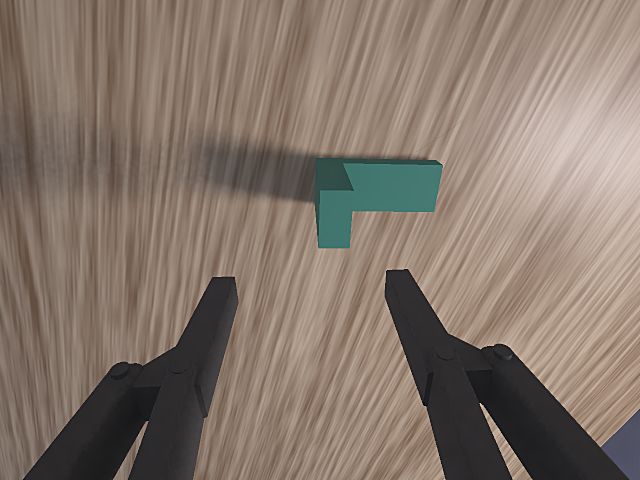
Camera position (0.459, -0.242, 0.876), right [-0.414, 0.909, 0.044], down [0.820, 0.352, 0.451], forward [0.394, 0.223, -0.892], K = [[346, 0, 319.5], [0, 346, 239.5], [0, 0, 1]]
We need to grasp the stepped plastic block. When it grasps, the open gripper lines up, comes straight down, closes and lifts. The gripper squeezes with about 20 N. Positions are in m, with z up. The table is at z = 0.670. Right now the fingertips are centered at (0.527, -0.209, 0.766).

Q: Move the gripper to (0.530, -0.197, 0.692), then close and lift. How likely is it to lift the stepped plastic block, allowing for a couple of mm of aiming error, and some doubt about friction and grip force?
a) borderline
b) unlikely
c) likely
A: a

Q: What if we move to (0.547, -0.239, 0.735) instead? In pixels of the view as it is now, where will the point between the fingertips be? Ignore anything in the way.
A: (233, 260)

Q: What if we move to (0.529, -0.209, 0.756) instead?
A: (309, 277)
